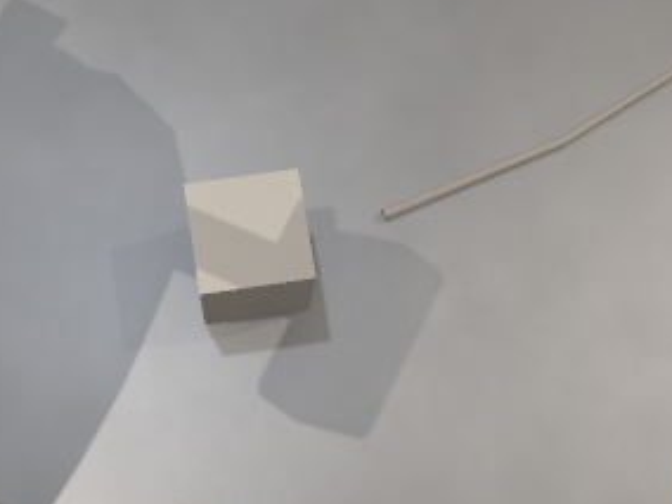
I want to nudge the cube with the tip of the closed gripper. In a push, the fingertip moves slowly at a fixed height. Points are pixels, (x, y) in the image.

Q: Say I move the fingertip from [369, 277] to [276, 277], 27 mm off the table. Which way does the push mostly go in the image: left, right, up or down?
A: left

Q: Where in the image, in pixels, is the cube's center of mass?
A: [249, 249]

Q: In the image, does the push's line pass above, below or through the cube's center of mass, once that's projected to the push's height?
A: Below it

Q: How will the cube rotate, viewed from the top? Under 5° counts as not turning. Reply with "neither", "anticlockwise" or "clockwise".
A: clockwise
